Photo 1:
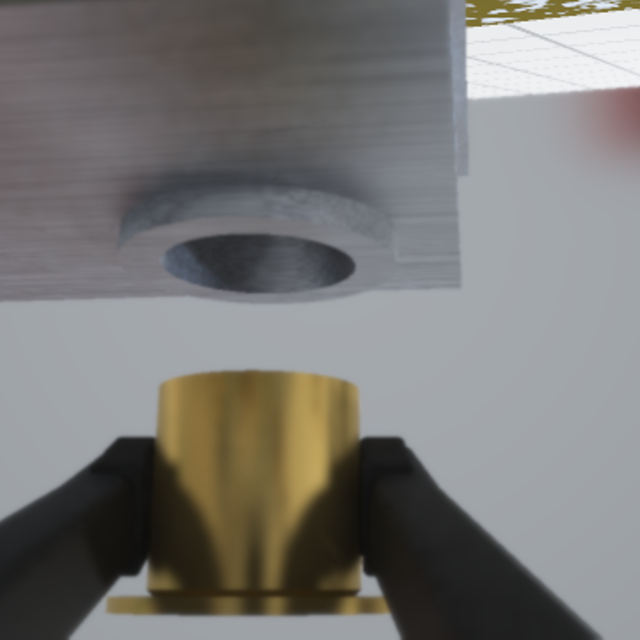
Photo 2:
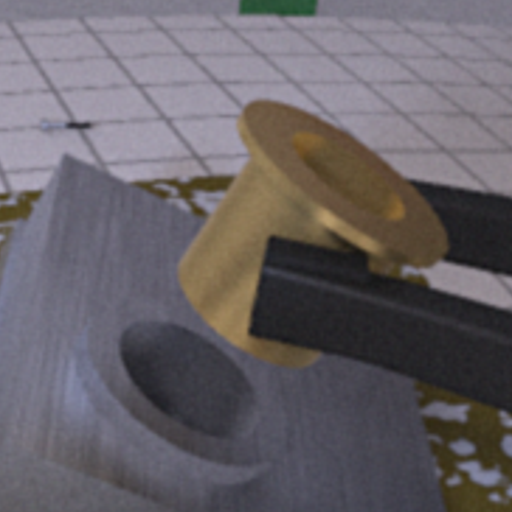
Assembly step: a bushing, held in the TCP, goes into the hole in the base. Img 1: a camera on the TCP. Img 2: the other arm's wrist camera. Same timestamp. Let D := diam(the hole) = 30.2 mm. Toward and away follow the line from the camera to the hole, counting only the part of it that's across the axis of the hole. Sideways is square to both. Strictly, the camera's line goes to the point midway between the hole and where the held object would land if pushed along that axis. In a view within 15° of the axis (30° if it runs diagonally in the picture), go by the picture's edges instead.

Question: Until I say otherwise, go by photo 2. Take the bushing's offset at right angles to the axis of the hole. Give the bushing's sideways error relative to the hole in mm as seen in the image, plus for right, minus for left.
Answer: +1.2 mm

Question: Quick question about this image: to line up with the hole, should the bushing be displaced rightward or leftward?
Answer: It should be displaced leftward.

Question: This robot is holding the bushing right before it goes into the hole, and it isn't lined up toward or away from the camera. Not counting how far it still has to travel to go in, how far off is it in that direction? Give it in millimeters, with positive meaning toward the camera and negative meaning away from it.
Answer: +0.6 mm

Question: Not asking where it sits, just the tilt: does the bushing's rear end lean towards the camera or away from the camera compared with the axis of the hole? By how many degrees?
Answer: 1 degree towards
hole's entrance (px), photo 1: [258, 266]
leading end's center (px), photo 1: [259, 390]
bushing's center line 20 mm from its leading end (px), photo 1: [256, 533]
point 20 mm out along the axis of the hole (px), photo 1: [253, 394]
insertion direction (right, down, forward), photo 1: [0.01, -0.93, 0.35]
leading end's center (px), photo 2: [251, 306]
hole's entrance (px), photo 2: [191, 376]
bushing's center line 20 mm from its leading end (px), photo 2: [314, 221]
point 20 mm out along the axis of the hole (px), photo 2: [248, 299]
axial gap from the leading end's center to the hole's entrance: 19.6 mm
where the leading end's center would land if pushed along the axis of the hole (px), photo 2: [195, 381]
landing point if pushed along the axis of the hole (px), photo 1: [264, 264]
